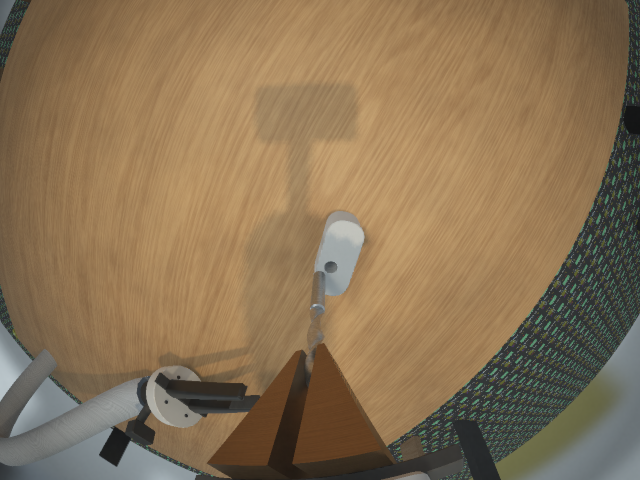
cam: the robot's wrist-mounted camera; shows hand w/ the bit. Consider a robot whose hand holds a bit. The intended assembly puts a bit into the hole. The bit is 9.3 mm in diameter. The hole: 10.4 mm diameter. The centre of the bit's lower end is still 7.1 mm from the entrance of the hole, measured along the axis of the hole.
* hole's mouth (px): (330, 267)
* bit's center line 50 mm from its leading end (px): (317, 313)
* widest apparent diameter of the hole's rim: 13 px
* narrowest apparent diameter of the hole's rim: 12 px
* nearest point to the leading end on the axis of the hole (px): (330, 271)
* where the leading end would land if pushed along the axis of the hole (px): (319, 271)
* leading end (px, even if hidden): (319, 275)
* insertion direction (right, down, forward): [0.00, -0.35, 0.94]

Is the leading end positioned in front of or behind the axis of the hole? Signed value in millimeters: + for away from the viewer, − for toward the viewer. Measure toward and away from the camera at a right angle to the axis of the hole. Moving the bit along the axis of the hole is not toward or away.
3.9

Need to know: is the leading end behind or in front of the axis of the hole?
behind
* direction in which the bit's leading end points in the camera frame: [0.00, -0.35, 0.94]
